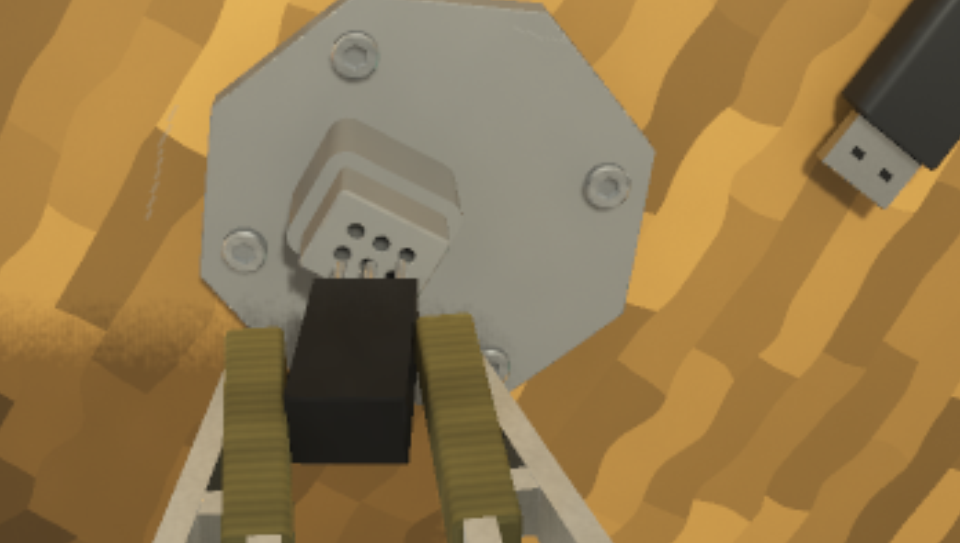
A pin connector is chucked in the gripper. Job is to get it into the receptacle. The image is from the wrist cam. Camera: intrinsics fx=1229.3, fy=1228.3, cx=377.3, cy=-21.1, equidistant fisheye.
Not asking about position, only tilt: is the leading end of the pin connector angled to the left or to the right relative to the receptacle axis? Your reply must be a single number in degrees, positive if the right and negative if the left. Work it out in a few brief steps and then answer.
Leading end at (372, 278)
30 mm back along its center line: (348, 423)
If it were straight, that would be at (373, 414)
The difference has a component of 25.1 px to the left
At about 10.5 px/mm, that's 25.1 / 10.5 = 2.4 mm
Its tail end leans asin(2.4 / 30) = 5° that way, so its leading end points to the right
=> 5

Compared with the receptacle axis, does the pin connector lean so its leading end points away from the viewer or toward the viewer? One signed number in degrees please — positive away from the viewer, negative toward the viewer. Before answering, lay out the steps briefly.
Leading end at (372, 278)
30 mm back along its center line: (348, 423)
If it were straight, that would be at (373, 414)
The difference has a component of 8.9 px away from the viewer
At about 8.64 px/mm, that's 8.9 / 8.64 = 1.0 mm
Its tail end leans asin(1.0 / 30) = 2° that way, so its leading end points toward the viewer
=> -2

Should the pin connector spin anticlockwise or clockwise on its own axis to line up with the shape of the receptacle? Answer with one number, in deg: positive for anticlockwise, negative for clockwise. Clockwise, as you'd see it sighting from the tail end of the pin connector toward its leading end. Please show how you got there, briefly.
Across its leading end, its midline runs from (338, 278) to (406, 277)
Matched to the receptacle, that would run from (342, 262) to (401, 293)
So it's rolled about 31° anticlockwise
=> -31

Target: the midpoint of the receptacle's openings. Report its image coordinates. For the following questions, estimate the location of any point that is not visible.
(374, 255)

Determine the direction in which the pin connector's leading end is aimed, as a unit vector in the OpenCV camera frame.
[0.07, -0.24, 0.97]

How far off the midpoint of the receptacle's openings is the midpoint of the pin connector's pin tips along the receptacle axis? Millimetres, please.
6.6 mm

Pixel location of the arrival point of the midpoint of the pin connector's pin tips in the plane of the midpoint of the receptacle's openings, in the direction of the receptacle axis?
(372, 254)

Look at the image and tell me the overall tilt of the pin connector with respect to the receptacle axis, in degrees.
5

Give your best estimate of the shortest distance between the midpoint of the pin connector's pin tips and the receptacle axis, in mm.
0.3
